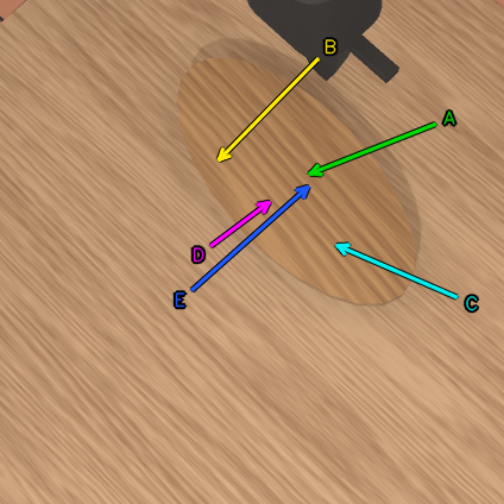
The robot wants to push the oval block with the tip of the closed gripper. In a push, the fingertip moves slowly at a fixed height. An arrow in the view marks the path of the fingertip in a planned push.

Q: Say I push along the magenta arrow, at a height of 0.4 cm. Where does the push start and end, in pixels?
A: From [211, 245] to [268, 202]

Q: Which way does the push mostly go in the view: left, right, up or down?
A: right

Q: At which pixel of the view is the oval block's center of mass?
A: [293, 178]

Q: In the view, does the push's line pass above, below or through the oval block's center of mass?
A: Through it

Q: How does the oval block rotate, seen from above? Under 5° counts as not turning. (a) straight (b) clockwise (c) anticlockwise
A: a
